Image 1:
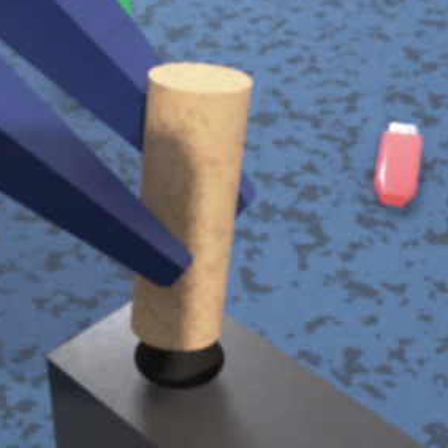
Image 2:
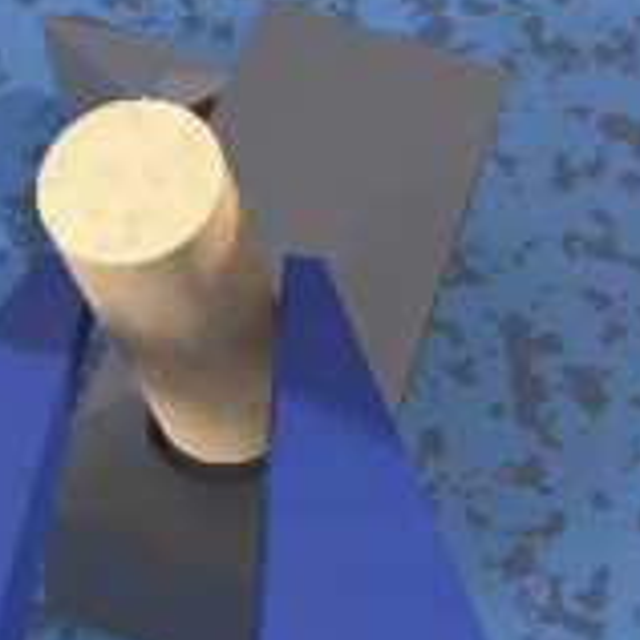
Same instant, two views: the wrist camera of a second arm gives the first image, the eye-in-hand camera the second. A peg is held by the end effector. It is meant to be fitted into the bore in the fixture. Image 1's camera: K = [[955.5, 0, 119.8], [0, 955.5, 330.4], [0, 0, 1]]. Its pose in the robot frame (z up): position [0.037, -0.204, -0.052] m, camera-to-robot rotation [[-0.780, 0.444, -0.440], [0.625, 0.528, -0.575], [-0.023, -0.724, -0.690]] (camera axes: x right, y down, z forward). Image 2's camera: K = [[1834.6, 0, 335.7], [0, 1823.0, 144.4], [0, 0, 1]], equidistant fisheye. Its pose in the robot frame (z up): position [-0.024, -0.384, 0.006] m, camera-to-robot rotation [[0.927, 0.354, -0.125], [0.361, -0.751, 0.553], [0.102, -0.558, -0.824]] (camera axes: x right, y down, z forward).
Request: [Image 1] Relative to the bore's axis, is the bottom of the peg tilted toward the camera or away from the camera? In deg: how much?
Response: Toward, 14 deg
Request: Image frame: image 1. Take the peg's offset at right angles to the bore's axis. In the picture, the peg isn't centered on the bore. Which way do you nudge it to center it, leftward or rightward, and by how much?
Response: Rightward, 0.9 mm
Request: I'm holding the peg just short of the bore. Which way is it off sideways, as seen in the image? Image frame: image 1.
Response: Left.
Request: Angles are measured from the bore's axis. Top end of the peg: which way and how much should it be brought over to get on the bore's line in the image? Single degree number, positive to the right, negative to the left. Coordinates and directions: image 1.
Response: -4°
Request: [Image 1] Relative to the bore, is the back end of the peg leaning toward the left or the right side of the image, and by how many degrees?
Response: Toward the right side, 4 degrees
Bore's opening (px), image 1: x=179, y=356
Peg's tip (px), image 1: x=175, y=327
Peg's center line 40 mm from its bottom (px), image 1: x=196, y=116
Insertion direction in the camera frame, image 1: [0.02, 0.72, 0.69]
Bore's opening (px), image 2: x=222, y=416
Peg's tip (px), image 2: x=229, y=392
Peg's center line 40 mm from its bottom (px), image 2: x=145, y=215
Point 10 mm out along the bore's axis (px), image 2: x=227, y=376
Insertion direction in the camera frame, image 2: [-0.10, 0.56, 0.82]
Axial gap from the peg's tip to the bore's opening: 7.7 mm
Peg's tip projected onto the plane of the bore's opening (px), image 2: x=226, y=422
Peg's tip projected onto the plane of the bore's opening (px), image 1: x=174, y=356
